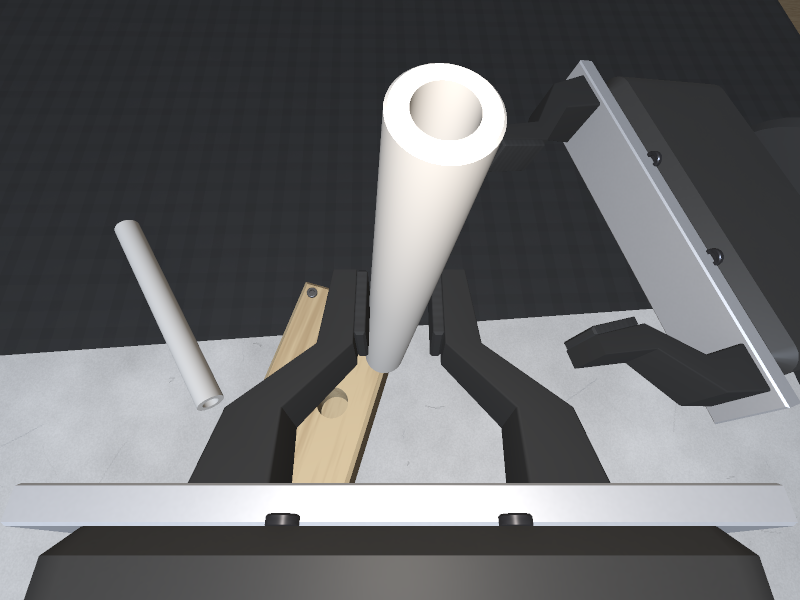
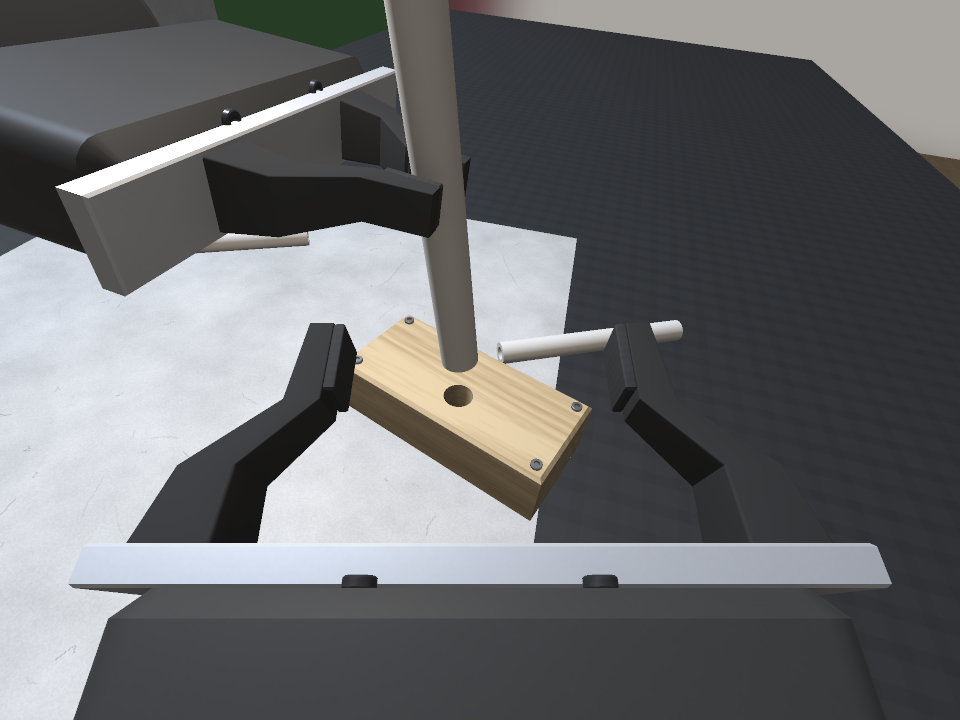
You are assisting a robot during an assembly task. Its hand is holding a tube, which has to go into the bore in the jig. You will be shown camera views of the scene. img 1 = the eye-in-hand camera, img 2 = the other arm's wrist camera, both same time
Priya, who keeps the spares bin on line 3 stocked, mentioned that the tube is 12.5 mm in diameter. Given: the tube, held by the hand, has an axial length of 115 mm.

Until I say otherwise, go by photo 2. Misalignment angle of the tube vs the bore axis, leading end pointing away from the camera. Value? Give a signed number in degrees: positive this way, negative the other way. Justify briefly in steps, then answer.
If it were straight, the tube would be seen about 46° from end-on
It's seen about 46° from end-on
Its tail end leans 46 - 46 = 0°
=> 0

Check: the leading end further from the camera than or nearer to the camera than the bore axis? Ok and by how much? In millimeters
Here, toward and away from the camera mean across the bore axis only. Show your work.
Photo 2: leading end at (459, 359), bore at (458, 395)
Photo 1: leading end at (384, 354), bore at (332, 402)
Let g be the gap along the axis, d the offset away from photo 2's camera, and s the offset to the right in photo 2
s ≈ -0.3 mm
In photo 2 it looks 12.3 mm out along the axis: 0.67 g + 0.74 d = 12.3
In photo 1 it looks 21.8 mm across the axis (right is positive): -0.99 d + 0.15 s = 21.8
Solving: g = 42.7 mm, d = -22.1 mm
=> 22.1 mm nearer

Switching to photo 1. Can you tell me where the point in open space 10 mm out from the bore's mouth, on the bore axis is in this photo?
(329, 396)

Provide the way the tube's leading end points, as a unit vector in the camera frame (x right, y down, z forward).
[-0.08, 0.31, 0.95]

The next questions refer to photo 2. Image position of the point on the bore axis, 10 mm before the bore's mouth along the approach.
(459, 379)

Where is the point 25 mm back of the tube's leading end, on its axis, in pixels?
(452, 300)

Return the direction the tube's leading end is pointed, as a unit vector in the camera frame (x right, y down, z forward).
[0.06, 0.71, 0.70]

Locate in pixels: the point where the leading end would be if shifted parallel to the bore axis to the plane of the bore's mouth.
(454, 436)

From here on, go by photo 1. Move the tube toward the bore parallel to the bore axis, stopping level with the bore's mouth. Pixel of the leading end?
(383, 388)
